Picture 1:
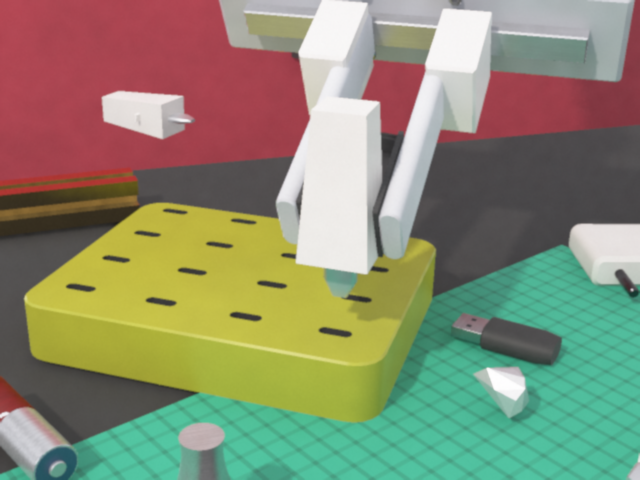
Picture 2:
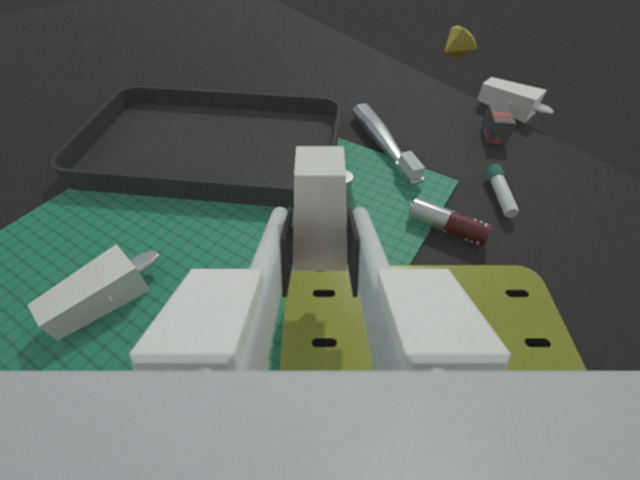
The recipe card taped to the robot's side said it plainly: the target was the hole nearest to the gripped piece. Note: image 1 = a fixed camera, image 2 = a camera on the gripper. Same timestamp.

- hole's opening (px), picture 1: (335, 332)
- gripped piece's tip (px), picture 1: (339, 295)
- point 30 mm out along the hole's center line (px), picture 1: (337, 250)
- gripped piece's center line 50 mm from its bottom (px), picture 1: (344, 148)
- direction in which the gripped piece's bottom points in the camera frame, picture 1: [-0.02, 0.91, 0.41]
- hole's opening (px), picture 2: (323, 293)
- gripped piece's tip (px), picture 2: (320, 270)
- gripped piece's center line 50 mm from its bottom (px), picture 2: (320, 189)
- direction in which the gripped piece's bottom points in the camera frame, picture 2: [0.00, 0.65, 0.76]
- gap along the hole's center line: 16 mm
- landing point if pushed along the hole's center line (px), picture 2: (320, 288)
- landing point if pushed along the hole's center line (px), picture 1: (338, 337)
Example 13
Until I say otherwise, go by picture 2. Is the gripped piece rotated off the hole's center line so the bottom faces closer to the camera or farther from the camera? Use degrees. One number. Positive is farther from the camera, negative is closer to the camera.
0
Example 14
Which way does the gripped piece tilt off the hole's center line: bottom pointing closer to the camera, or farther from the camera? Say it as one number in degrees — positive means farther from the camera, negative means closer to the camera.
0
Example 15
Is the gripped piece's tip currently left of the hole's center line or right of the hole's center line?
left
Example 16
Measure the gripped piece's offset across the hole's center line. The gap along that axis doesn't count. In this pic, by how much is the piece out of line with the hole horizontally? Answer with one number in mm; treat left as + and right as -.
+2 mm
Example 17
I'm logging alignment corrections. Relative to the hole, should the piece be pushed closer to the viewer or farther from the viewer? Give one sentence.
It should be pushed closer to the viewer.
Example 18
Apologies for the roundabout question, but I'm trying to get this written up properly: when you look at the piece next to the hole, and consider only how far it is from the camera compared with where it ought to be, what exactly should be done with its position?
Move it closer to the camera
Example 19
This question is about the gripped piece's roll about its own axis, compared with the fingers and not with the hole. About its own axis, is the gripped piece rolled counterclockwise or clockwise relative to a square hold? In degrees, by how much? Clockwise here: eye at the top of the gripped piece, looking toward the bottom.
0°
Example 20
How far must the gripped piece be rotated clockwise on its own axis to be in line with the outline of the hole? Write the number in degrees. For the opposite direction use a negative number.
0
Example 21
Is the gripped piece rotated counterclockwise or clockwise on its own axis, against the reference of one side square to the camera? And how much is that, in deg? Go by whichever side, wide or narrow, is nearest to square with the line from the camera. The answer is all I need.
0°
